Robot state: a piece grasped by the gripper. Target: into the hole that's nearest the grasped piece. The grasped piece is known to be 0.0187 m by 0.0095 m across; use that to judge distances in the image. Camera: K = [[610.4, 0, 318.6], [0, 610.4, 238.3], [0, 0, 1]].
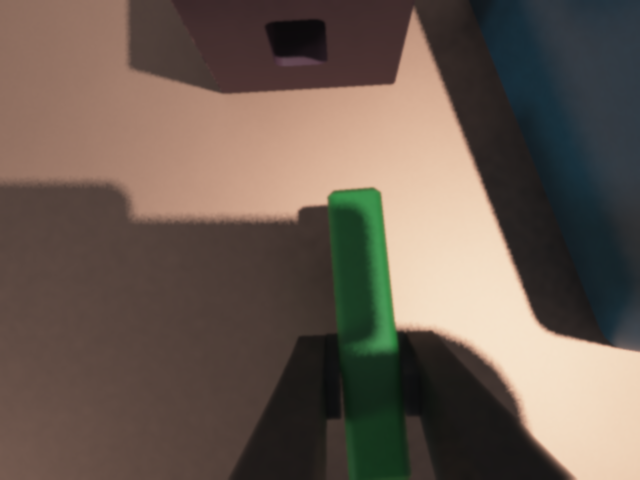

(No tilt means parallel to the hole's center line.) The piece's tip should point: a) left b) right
b
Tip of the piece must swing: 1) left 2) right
2
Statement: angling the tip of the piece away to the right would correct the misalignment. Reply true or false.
true
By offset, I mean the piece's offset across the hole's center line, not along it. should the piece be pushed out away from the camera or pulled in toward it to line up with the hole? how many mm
pulled in toward the camera, 3.4 mm
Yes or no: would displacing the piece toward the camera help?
Yes
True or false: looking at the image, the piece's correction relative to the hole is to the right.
False
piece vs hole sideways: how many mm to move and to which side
8.9 mm, left
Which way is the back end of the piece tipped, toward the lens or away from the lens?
Toward the lens
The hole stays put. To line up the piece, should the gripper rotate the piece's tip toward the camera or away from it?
Rotate the tip 12° toward the camera.
